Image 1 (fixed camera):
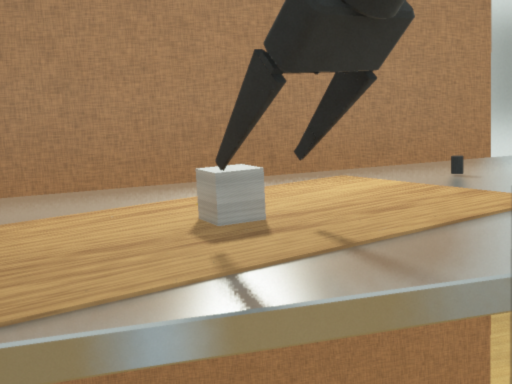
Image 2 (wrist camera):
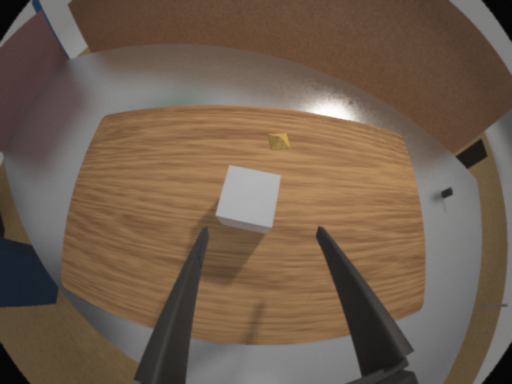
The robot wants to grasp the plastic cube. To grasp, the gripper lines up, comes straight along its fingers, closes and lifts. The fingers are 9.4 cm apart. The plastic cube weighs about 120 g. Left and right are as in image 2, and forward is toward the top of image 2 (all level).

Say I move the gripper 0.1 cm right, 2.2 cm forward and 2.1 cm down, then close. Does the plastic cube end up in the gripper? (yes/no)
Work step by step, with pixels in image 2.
Open fingertips: (214, 212) and (308, 212)
Their height above the table: 3.8 cm
Way in: clear.
The fingers overlap it by 2.0 cm from their tips.
Width at the pads: 5.1 cm
Once gripped, the pads press on it head-on.
Weight: about 120 g
Center of mass: (249, 202)
The pads can hold that.
Answer: yes
